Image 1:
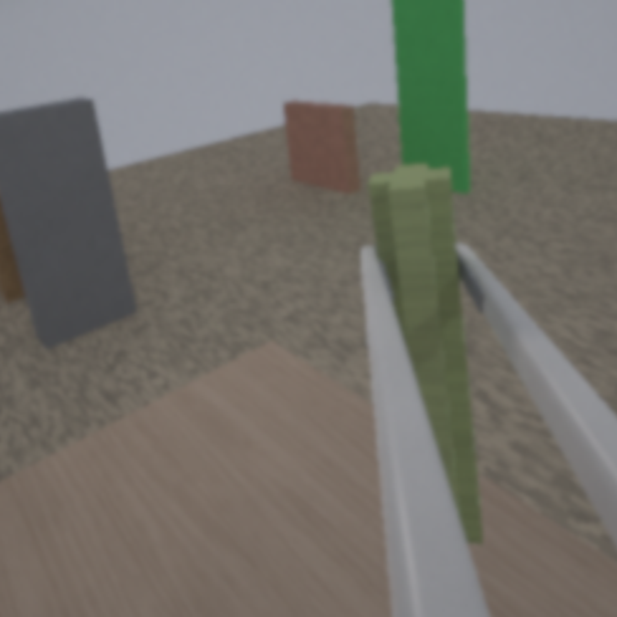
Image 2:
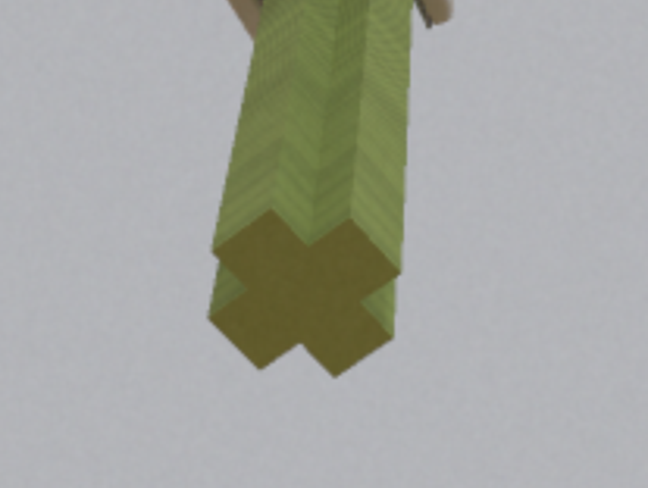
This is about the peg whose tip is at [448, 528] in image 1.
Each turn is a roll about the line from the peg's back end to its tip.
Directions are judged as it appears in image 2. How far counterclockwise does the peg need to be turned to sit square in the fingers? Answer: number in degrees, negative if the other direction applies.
-15
